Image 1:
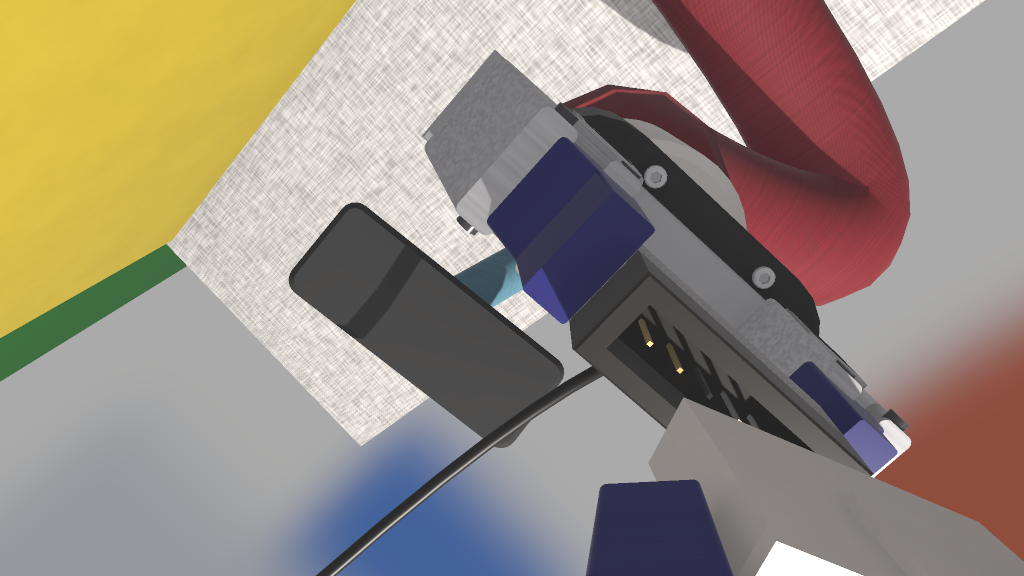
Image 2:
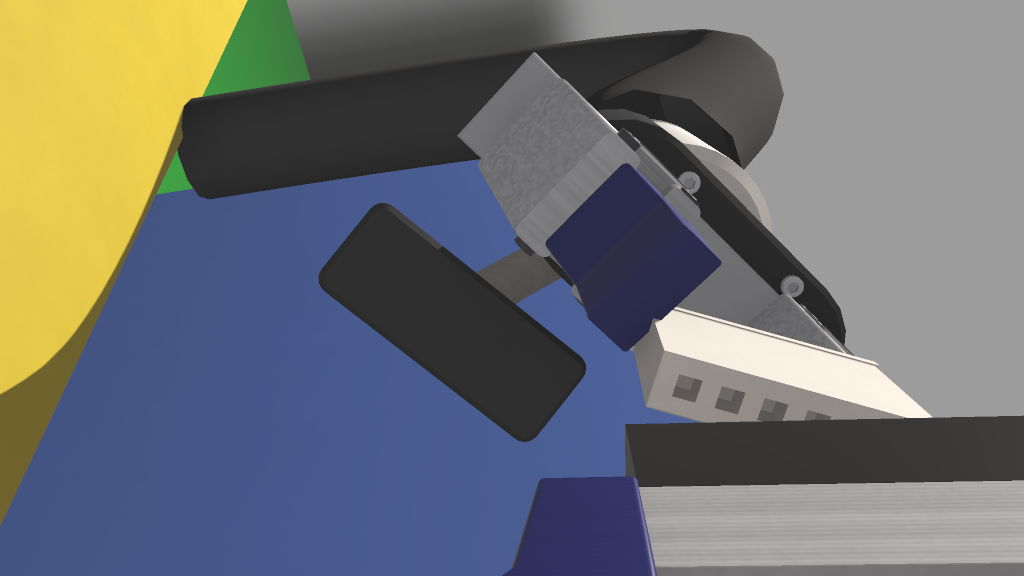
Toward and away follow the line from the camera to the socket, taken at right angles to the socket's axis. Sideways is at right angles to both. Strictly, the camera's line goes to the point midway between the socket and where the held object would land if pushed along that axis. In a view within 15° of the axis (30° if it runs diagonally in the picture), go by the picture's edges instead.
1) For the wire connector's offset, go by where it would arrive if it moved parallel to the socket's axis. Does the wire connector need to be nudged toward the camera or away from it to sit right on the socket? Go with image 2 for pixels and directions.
Toward it

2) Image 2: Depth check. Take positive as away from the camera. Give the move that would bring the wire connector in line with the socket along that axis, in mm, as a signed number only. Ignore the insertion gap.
-4.9

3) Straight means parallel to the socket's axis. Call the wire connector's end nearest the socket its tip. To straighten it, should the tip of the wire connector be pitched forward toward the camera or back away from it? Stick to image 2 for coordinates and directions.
The tip should be pitched back away from the camera.

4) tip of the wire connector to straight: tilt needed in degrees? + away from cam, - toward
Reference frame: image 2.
+5°
